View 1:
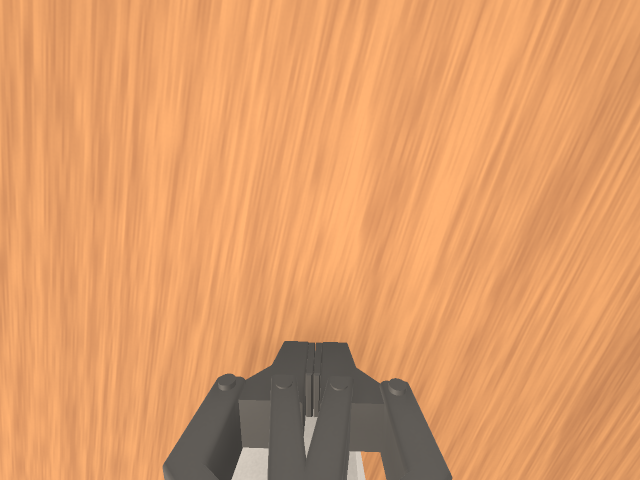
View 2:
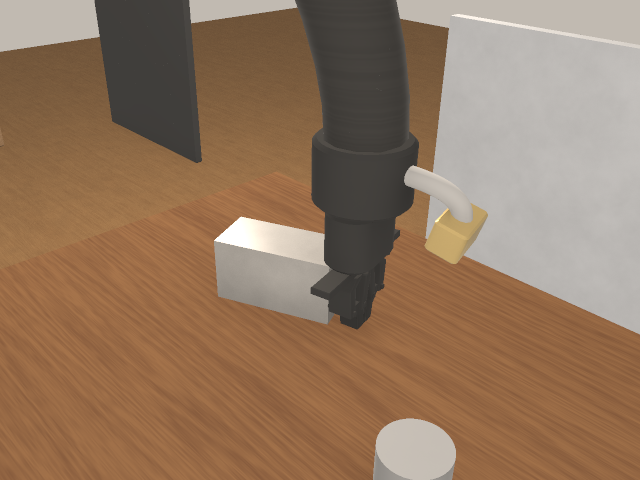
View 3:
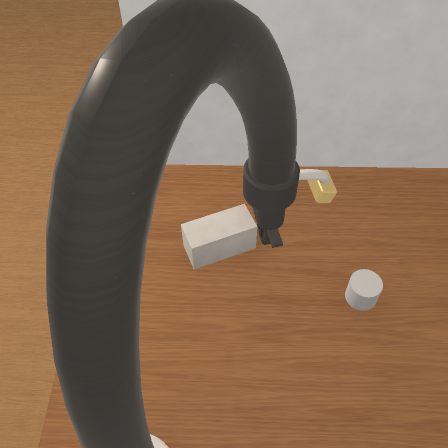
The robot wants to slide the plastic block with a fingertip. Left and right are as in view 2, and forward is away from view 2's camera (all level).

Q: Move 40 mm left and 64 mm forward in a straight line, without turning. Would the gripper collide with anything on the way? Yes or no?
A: Yes
